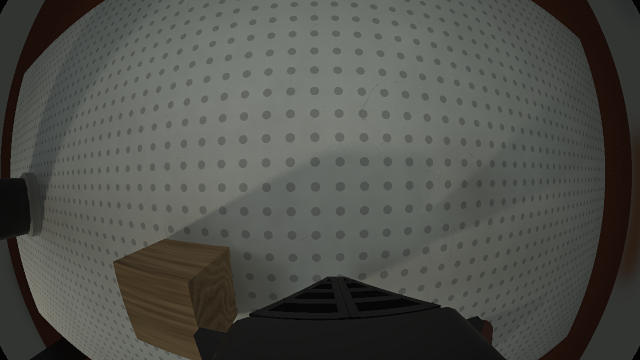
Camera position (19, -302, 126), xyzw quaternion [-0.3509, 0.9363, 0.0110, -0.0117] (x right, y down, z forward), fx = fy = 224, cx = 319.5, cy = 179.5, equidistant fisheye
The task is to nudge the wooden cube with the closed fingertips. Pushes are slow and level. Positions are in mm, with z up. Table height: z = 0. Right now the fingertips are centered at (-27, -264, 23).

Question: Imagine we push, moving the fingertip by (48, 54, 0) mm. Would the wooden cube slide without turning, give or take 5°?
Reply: Yes

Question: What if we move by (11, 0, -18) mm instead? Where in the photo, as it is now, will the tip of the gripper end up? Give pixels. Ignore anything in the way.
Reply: (319, 263)

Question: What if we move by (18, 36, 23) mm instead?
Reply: (256, 337)

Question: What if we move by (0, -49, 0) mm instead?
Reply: (402, 217)

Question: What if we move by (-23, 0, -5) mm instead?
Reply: (364, 305)

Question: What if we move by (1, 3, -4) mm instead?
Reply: (329, 288)

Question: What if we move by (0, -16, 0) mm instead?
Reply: (356, 267)

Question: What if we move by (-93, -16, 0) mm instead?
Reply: (451, 334)

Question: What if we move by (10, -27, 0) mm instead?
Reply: (356, 239)
